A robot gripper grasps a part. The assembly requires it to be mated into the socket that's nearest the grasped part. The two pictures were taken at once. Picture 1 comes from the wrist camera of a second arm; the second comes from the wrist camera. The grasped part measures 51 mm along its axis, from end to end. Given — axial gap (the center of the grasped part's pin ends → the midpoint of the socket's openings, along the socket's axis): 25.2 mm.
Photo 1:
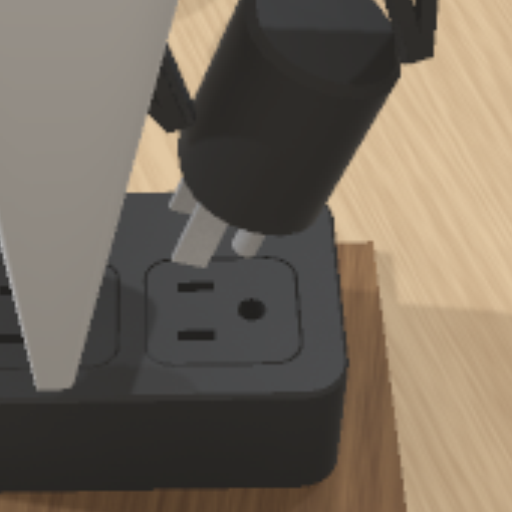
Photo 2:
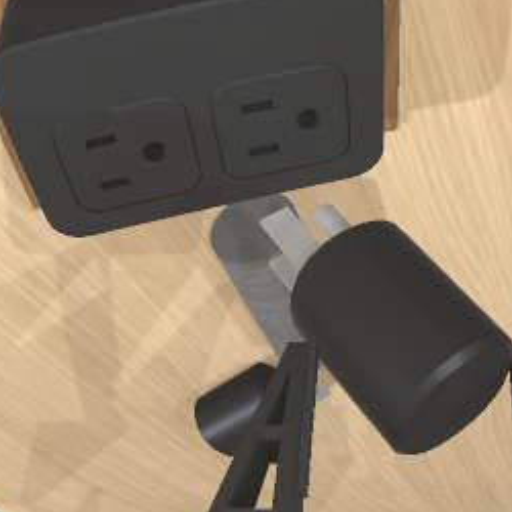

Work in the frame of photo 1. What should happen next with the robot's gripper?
Swing the part's rear end 19.7 deg left, pivoting on its tip. Move the part 1.9 mm right and 6.2 mm away from the camera. Then slide it straight in.
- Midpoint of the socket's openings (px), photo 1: (222, 310)
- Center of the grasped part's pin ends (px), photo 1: (213, 242)
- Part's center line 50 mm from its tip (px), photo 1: (322, 31)
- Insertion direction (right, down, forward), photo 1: [0.01, 0.59, 0.81]
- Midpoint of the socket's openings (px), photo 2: (283, 124)
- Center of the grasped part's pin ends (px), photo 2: (298, 224)
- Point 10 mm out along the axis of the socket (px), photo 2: (291, 152)
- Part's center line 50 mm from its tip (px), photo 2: (453, 396)
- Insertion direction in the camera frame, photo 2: [-0.31, -0.73, 0.61]
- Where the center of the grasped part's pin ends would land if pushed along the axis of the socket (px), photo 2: (276, 147)
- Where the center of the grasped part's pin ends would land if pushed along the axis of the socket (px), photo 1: (212, 334)

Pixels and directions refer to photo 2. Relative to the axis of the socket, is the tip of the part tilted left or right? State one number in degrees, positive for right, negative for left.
-19.6
